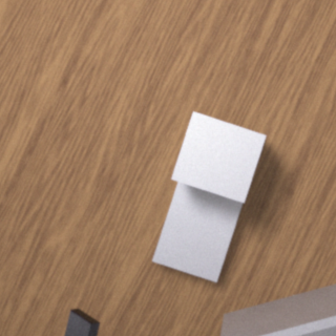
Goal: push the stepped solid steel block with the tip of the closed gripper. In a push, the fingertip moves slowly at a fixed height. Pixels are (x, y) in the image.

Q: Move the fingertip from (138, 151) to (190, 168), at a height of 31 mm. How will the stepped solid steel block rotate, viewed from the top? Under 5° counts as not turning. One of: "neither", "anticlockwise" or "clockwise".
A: neither
